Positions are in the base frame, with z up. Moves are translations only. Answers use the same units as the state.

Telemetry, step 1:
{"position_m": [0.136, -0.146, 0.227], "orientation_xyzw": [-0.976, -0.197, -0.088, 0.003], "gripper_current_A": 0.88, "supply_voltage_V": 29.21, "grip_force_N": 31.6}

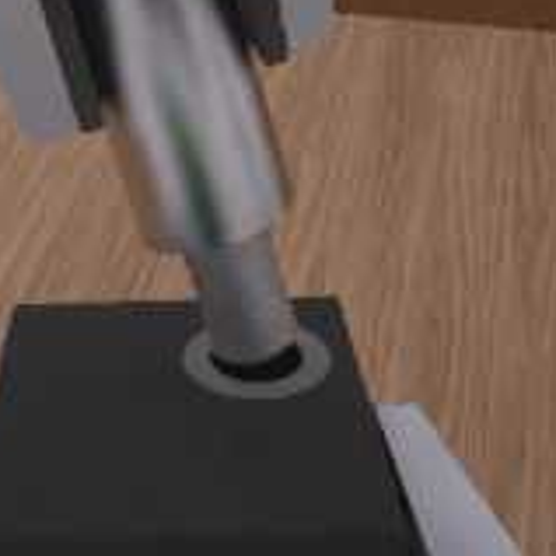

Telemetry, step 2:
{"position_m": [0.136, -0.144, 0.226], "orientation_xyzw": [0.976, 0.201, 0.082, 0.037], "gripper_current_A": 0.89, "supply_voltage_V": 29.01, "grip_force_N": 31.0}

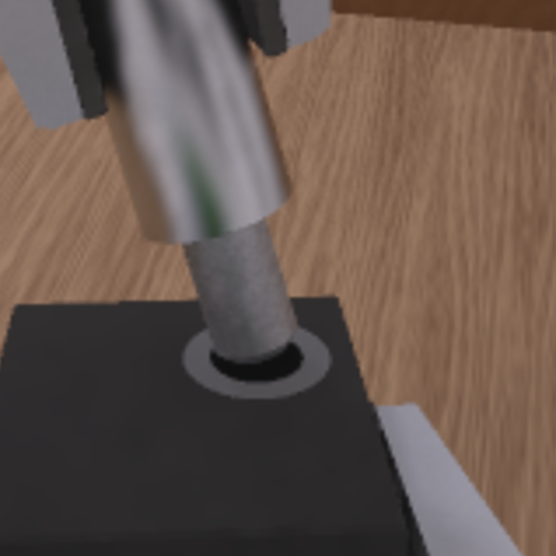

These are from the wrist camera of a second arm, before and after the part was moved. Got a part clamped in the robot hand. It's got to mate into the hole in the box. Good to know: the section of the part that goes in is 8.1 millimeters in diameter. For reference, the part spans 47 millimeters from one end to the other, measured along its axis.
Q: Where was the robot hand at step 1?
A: [0.136, -0.146, 0.227]
